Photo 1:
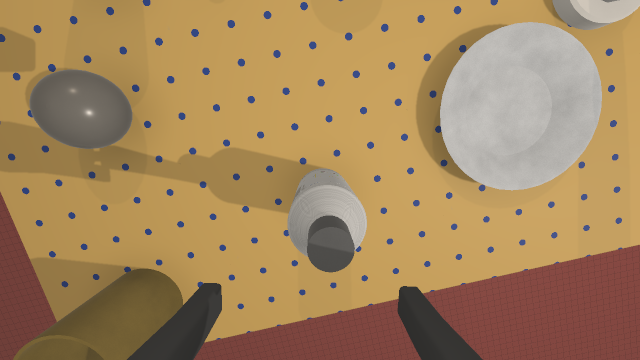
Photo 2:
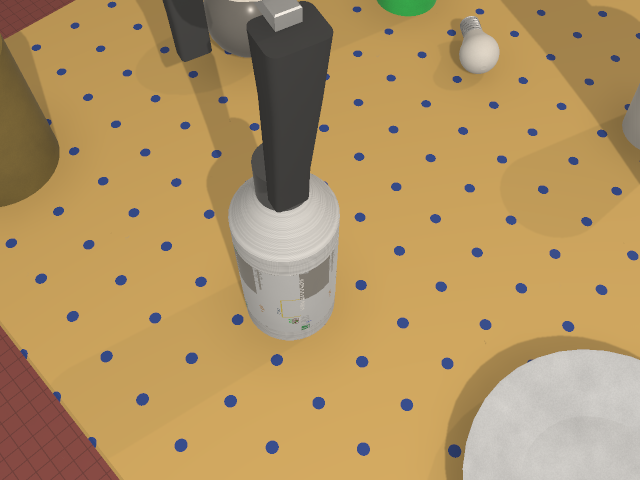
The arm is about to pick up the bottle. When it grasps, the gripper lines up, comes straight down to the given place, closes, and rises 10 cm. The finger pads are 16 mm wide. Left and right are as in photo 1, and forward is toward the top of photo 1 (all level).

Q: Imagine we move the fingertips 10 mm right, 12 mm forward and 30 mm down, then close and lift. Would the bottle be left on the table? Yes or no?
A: No

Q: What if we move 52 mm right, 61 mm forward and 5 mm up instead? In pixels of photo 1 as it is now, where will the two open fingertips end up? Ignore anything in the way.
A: (328, 176) and (522, 181)

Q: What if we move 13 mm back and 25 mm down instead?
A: (237, 293) and (384, 295)

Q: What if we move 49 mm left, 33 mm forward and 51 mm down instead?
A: (170, 206) and (304, 209)
